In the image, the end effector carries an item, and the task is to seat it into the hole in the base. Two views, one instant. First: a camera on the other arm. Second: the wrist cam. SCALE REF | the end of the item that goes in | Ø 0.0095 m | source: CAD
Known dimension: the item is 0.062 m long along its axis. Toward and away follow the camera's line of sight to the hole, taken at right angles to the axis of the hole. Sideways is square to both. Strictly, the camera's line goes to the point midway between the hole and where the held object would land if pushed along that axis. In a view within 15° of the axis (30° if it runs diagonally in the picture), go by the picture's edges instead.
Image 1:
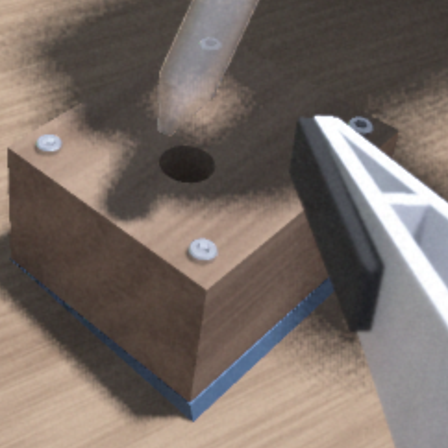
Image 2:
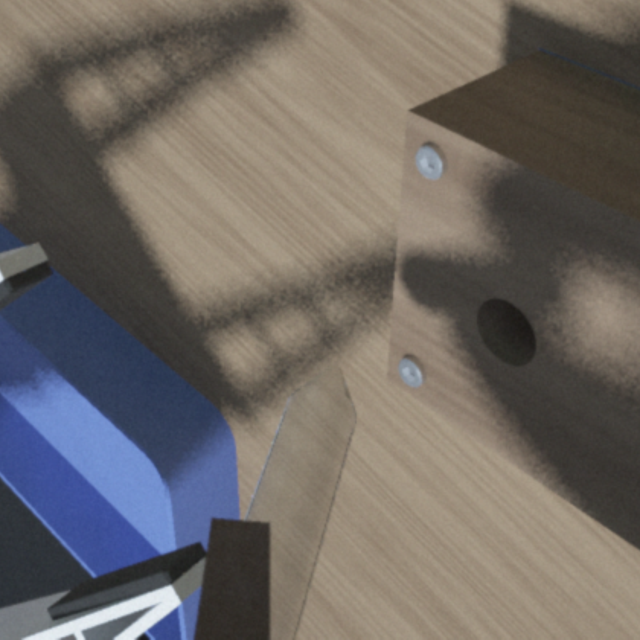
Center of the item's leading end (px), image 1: (164, 132)
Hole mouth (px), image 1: (187, 163)
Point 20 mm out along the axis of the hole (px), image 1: (197, 77)
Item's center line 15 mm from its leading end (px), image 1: (203, 48)
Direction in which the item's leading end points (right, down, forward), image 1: [-0.40, 0.90, 0.19]
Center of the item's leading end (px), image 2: (334, 372)
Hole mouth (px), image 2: (506, 332)
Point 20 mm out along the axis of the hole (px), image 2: (408, 400)
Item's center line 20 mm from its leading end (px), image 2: (301, 475)
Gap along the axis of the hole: 18.9 mm
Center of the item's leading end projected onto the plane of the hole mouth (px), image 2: (425, 315)
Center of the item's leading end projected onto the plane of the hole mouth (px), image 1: (156, 216)

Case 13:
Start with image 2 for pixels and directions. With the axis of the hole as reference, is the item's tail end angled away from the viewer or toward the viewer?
Toward

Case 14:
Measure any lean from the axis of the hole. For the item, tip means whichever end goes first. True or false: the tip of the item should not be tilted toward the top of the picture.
True

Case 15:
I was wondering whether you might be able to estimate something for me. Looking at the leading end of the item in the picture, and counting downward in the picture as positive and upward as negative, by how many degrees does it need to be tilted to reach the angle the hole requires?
+26°

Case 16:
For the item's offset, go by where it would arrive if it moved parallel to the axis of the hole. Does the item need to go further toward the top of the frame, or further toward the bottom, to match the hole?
Further toward the bottom

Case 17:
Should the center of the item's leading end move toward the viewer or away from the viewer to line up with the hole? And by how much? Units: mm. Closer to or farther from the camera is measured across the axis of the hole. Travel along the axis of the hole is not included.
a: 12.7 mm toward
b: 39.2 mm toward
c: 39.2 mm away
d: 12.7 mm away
a

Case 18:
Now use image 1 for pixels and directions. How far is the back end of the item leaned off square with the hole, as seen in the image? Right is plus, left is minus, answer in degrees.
19°

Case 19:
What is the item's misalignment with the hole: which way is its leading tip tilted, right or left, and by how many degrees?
Left, 19 degrees
